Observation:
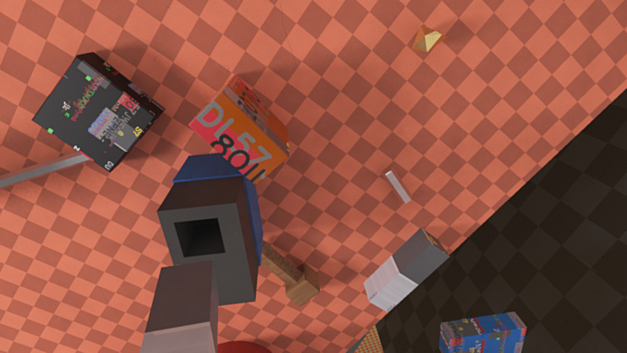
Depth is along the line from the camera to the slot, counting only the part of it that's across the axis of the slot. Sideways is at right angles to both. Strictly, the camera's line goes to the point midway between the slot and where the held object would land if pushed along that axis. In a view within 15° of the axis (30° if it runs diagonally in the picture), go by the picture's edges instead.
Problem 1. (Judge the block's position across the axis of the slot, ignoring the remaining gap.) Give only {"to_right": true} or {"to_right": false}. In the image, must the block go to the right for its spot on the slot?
{"to_right": false}
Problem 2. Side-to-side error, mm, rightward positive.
2.7 mm
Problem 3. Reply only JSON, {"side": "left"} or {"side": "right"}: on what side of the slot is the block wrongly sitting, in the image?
{"side": "right"}
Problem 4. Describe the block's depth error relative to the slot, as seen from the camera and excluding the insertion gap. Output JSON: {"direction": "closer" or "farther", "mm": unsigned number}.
{"direction": "farther", "mm": 2.4}
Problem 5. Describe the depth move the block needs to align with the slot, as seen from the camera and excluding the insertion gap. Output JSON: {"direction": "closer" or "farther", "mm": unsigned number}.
{"direction": "closer", "mm": 2.4}
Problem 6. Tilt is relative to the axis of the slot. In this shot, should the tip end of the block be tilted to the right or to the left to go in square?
It should be tilted to the right.
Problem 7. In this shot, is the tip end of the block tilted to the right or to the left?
It's tilted to the left.
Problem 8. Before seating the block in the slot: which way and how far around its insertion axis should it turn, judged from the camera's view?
counterclockwise 4.2°
